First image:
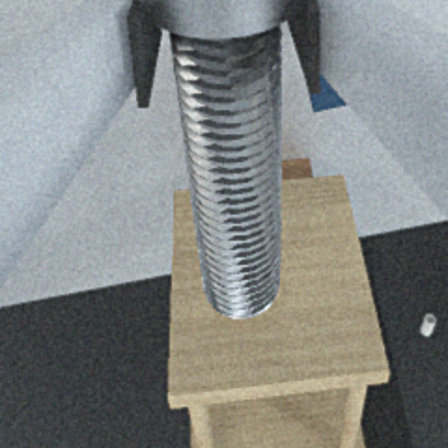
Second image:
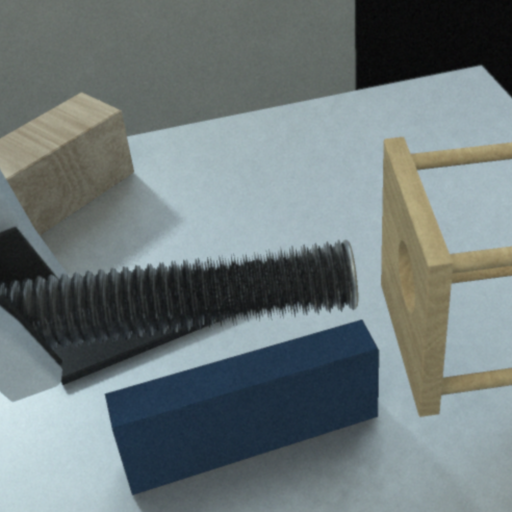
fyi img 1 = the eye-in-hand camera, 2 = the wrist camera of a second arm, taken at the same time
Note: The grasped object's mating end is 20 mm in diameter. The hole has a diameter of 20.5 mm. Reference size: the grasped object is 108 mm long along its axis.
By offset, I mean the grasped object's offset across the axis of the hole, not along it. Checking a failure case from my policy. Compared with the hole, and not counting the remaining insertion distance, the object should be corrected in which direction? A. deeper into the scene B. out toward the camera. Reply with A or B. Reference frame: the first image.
A
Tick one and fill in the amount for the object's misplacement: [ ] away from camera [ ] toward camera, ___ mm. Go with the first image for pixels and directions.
Toward camera, 5 mm
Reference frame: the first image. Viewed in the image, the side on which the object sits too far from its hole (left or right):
Left
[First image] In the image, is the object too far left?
Yes
